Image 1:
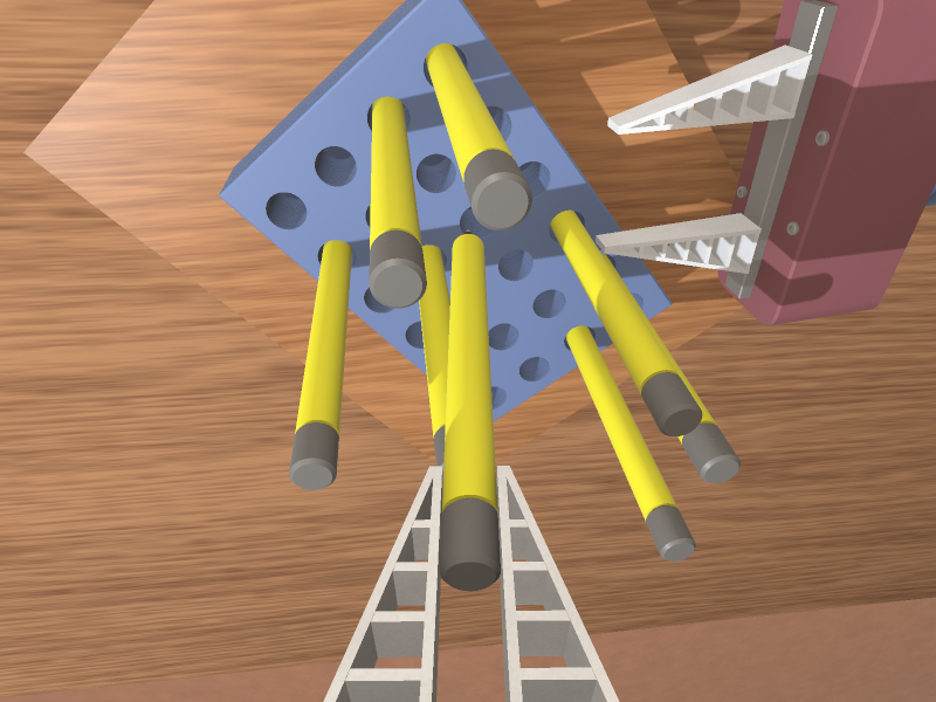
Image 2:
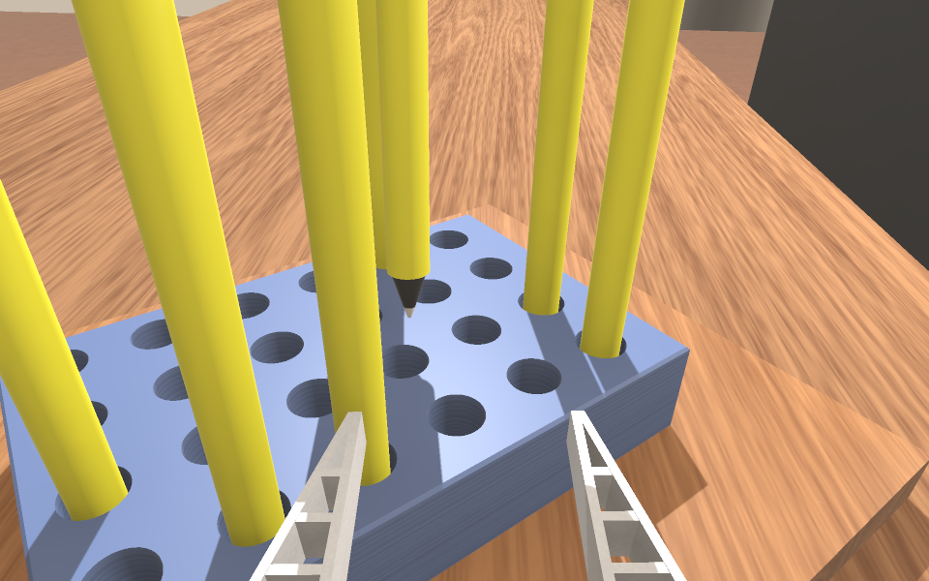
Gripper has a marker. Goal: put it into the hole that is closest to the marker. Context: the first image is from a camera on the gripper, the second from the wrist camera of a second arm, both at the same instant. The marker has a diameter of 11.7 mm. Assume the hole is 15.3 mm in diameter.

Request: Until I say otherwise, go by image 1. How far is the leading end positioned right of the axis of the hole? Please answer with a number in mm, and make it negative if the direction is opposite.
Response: -4.9

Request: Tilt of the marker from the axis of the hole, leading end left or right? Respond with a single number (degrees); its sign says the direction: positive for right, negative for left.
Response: 7

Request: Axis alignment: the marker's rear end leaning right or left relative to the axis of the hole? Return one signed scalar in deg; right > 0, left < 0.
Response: -7

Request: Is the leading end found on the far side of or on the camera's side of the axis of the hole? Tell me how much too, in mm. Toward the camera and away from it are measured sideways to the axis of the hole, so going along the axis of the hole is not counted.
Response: 3.3 mm to the camera's side

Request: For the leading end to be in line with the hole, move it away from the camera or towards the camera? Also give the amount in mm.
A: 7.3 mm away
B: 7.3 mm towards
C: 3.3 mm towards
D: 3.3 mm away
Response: D

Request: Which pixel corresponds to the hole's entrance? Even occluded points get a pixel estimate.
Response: [478, 222]

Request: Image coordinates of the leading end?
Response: [468, 231]

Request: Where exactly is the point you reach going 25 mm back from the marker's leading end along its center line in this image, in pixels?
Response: [468, 262]

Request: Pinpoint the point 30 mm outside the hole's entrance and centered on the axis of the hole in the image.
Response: [489, 257]

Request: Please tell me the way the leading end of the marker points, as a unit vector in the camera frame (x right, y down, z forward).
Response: [0.00, -0.60, 0.80]

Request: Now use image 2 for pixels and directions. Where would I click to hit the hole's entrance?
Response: [402, 360]

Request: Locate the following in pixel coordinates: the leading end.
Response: [409, 316]

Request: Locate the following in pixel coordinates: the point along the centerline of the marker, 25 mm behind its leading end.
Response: [407, 233]

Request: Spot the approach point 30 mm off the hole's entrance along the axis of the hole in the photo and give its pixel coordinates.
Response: [397, 270]

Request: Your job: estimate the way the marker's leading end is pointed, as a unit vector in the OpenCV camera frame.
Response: [-0.02, 0.90, 0.43]

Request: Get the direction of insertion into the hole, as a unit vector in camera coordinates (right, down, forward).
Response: [-0.01, 0.84, 0.54]

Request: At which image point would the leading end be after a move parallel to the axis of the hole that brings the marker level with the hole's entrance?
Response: [410, 349]

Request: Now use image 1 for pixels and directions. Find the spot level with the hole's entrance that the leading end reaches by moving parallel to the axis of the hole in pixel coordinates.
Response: [464, 218]

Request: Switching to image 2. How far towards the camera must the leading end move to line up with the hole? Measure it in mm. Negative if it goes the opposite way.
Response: 5.3
